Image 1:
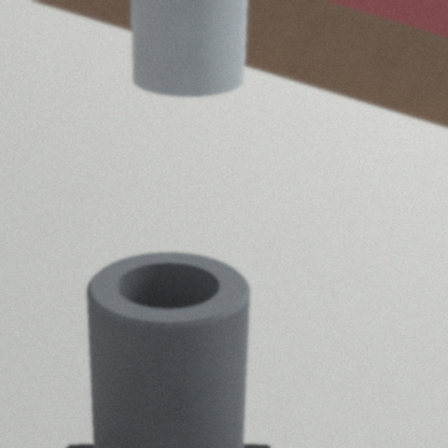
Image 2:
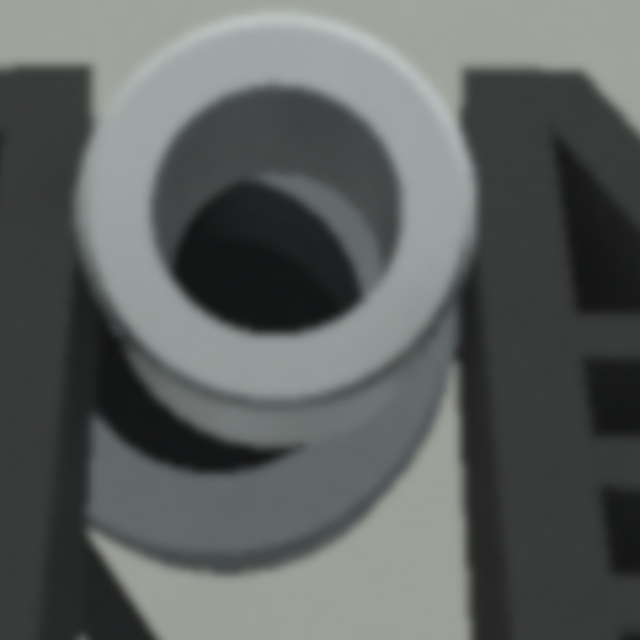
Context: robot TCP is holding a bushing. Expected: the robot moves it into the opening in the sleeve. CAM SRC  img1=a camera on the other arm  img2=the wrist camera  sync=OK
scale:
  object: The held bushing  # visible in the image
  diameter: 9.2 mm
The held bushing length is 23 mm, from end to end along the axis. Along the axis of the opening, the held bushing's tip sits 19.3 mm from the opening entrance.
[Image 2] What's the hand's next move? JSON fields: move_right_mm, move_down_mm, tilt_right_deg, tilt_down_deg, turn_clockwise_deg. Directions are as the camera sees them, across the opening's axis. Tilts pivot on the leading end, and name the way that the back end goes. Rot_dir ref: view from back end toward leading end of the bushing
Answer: {"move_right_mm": -1.9, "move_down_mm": 0.1, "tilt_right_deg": 0, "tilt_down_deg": 0, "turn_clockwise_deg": 0}
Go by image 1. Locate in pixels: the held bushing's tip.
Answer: (188, 79)
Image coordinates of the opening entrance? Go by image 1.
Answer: (168, 285)
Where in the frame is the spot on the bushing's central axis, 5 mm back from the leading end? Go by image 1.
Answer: (188, 16)
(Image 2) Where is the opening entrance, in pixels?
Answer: (215, 323)
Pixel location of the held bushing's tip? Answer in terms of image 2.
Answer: (276, 279)
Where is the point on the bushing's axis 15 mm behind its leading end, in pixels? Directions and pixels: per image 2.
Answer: (276, 238)
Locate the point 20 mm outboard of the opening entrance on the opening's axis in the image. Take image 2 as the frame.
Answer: (206, 280)
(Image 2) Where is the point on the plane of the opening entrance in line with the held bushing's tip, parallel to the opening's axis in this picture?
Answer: (276, 321)
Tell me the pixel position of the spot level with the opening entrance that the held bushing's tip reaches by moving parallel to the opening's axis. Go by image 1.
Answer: (186, 290)
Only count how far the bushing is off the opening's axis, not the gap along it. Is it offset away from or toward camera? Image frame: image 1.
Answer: Toward
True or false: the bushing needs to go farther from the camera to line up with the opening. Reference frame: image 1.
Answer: True
